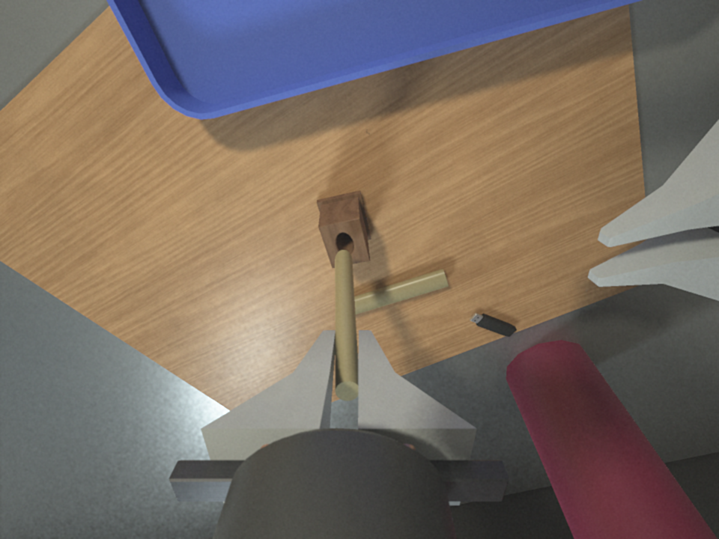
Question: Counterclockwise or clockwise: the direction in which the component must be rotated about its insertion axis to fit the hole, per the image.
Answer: counterclockwise
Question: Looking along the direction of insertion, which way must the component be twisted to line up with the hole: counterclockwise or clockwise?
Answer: counterclockwise
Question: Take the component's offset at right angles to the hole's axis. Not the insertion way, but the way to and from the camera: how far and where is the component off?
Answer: 2.6 mm too far from the camera
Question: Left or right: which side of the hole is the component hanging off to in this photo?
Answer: left
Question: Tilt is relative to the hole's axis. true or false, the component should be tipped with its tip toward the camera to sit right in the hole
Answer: false
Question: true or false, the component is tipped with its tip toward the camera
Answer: true
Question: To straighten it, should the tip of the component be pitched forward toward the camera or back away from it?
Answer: The tip should be pitched back away from the camera.
